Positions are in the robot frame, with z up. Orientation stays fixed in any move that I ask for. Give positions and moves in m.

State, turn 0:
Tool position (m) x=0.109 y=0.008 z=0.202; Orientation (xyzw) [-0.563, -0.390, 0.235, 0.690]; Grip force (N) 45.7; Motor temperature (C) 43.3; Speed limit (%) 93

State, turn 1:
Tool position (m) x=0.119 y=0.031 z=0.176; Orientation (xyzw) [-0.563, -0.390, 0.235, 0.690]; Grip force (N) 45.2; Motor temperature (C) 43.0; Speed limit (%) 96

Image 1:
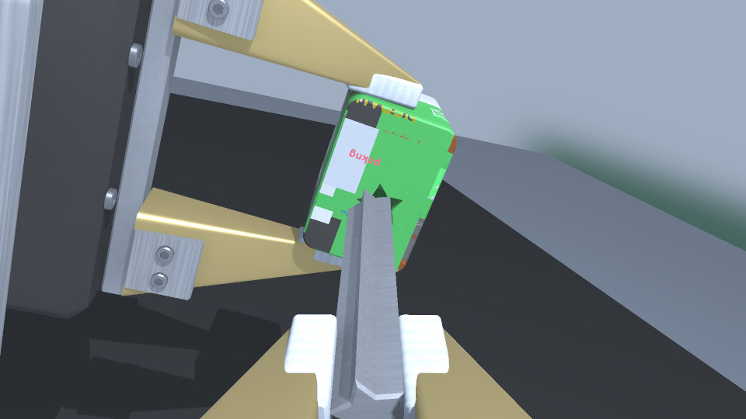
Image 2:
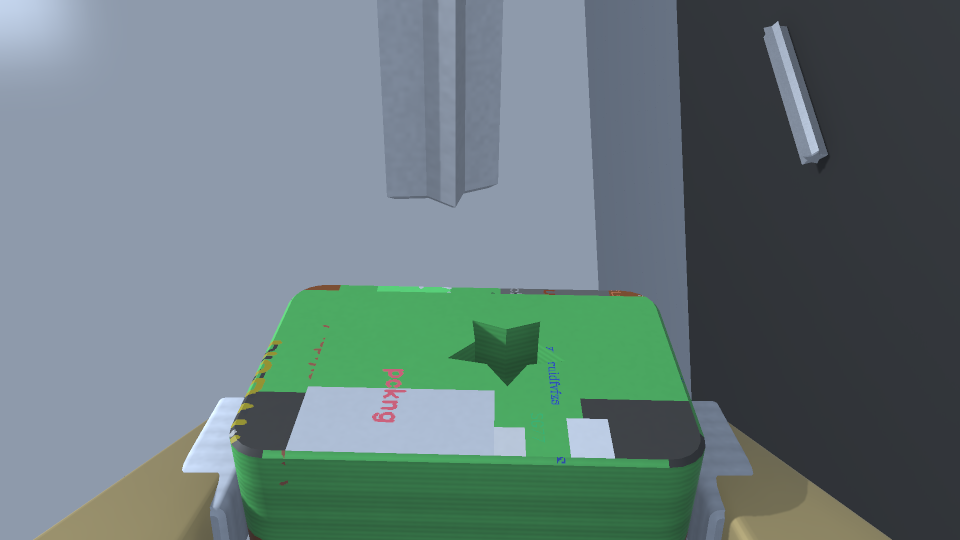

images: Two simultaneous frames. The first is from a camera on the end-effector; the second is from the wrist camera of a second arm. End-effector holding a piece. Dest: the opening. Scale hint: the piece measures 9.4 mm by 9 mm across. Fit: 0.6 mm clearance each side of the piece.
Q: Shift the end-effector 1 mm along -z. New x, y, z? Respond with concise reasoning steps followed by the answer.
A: Now at x=0.119 y=0.031 z=0.176
Move by x=0.000 y=0.000 z=-0.001
x: 0.119 + 0.000 = 0.119
y: 0.031 + 0.000 = 0.031
z: 0.176 - 0.001 = 0.175
=> x=0.119 y=0.031 z=0.175
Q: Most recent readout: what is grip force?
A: 45.2 N
